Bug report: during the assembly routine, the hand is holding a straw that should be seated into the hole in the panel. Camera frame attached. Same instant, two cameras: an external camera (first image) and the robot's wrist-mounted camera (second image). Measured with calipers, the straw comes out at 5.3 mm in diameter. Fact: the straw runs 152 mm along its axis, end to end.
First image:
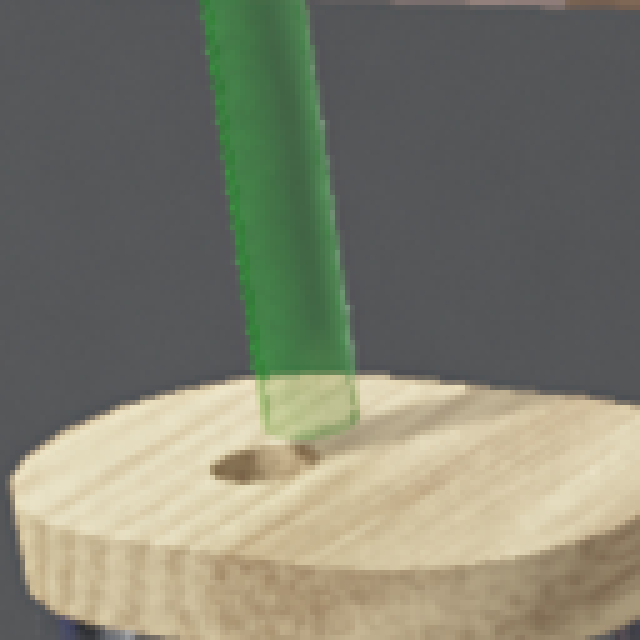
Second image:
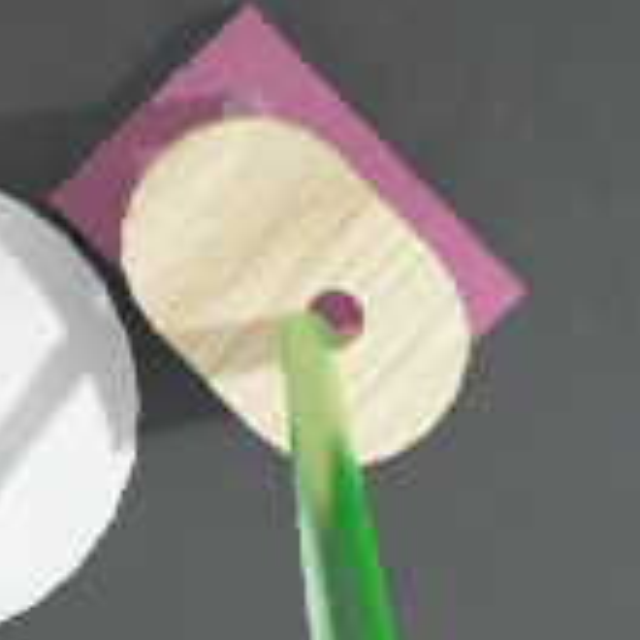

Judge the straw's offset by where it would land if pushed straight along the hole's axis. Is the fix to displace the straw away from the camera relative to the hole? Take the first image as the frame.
No
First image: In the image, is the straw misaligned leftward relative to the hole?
No
